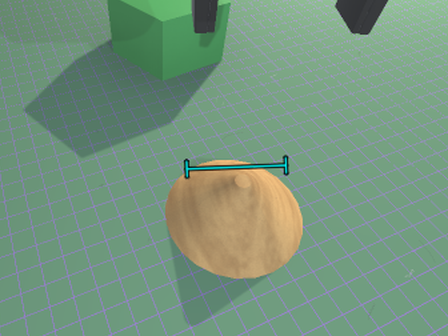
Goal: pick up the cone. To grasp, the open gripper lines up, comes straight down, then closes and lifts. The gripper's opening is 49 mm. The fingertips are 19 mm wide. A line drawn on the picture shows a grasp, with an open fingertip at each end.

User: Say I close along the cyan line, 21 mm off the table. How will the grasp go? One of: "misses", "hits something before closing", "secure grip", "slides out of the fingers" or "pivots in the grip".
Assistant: slides out of the fingers
